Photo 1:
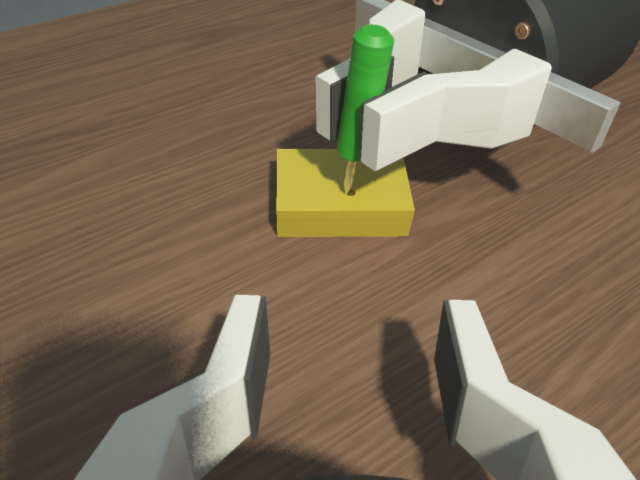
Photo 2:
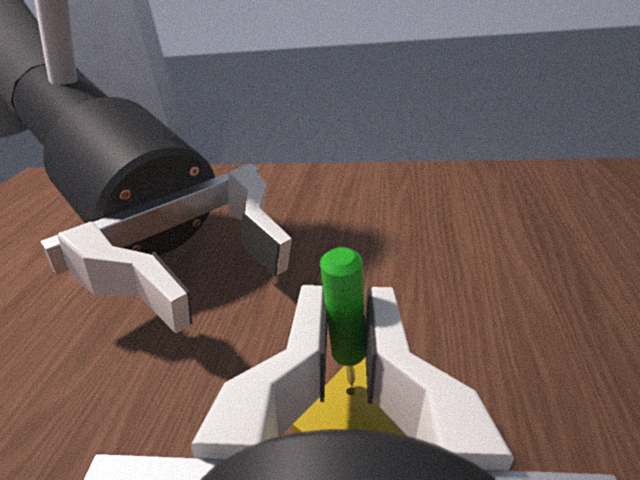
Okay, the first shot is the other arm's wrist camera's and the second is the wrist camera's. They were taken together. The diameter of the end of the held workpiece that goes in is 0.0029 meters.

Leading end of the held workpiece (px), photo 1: (346, 194)
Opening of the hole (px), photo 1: (350, 192)
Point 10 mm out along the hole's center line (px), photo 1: (353, 171)
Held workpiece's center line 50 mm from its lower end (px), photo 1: (369, 64)
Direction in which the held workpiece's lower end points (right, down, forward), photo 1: [-0.10, 0.67, 0.73]
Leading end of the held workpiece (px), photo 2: (351, 386)
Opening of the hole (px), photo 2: (350, 391)
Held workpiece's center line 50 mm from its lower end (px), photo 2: (343, 283)
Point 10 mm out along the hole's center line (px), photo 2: (349, 372)
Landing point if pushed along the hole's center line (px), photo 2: (351, 386)
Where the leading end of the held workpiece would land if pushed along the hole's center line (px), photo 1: (346, 194)
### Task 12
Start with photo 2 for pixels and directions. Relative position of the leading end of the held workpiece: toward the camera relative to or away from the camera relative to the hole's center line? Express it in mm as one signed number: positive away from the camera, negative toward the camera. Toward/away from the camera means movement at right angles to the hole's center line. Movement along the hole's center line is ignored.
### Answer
1.8
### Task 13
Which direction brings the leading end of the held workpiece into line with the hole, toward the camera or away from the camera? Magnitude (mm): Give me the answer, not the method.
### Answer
Toward, 1.8 mm
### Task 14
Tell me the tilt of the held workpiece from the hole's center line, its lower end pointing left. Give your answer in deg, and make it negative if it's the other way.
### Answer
0
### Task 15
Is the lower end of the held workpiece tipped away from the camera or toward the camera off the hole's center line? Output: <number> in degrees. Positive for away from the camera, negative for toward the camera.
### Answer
4
